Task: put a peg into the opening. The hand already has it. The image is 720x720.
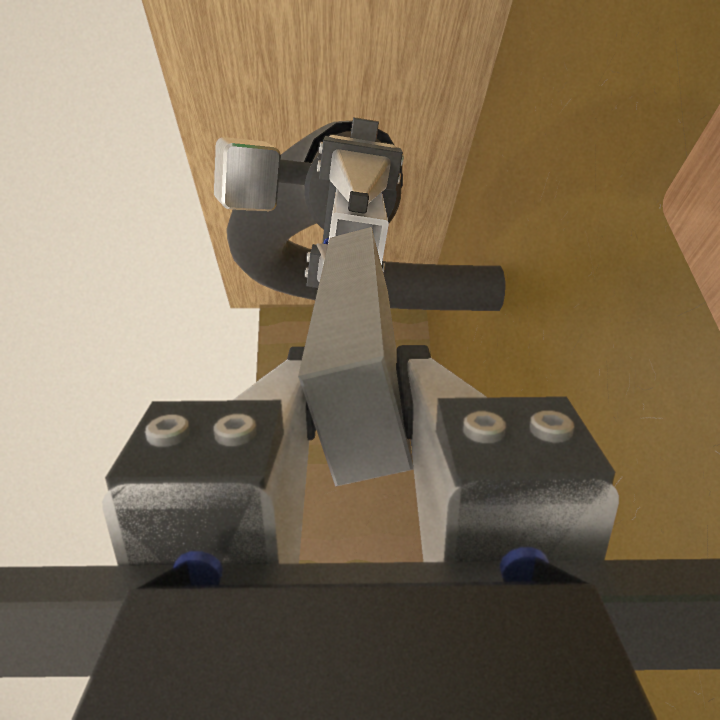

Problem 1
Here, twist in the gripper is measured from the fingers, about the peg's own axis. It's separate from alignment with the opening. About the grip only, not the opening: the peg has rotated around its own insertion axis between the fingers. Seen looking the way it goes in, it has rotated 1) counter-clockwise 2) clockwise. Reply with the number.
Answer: 1

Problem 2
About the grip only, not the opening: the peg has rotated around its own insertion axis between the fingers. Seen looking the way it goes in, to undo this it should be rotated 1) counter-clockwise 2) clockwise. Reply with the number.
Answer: 2

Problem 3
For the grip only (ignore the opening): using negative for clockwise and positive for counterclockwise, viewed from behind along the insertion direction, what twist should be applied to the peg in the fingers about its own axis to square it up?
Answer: -14°

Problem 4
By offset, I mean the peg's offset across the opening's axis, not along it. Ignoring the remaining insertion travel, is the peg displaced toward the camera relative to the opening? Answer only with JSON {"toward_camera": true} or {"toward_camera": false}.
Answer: {"toward_camera": true}

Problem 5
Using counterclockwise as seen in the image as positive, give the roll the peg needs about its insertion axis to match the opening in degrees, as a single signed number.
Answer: -23

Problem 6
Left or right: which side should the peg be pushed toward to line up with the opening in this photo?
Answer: left

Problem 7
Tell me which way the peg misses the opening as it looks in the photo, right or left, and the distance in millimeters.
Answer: Right, 2 millimeters

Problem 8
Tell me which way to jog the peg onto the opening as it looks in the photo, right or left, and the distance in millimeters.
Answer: Left, 2 millimeters

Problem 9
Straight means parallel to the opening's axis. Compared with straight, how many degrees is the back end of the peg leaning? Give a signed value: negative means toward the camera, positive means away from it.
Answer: -3°

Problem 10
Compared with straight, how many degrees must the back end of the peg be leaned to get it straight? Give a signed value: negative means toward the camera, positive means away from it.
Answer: +3°
